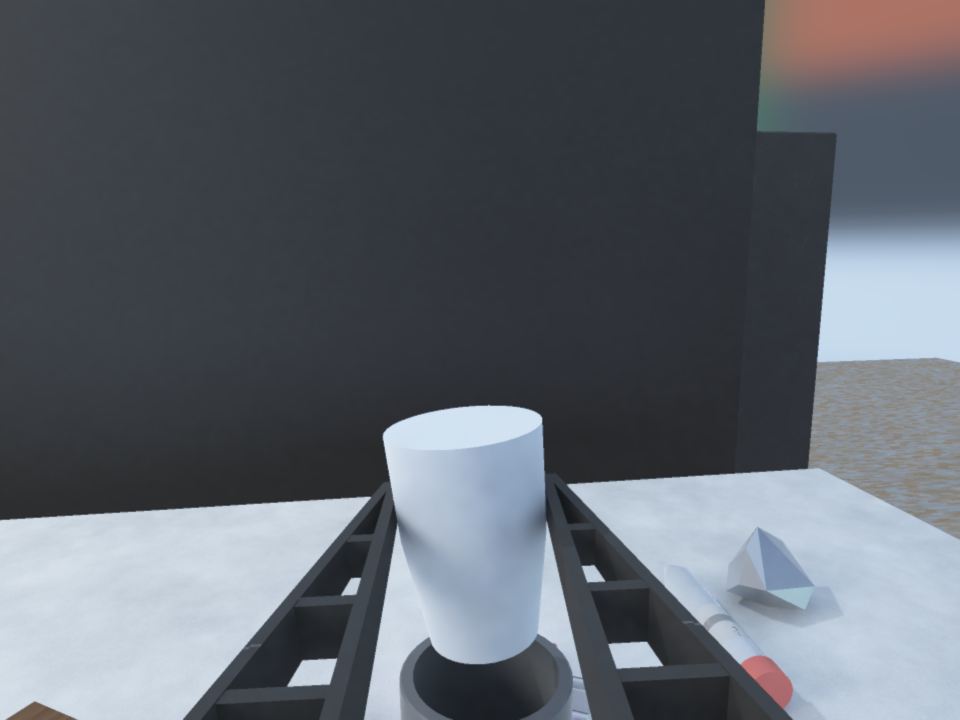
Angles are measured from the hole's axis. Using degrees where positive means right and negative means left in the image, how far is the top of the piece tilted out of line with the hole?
-5°
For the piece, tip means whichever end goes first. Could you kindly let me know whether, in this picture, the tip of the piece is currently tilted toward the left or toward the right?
The tip is tilted toward the right.
